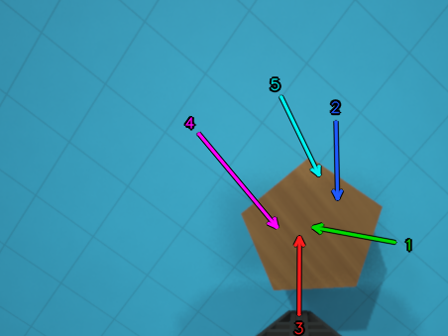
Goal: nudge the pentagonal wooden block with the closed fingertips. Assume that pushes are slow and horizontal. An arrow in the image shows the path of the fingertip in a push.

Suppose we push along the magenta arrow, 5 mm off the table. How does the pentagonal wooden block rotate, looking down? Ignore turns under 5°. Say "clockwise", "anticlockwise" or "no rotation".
anticlockwise
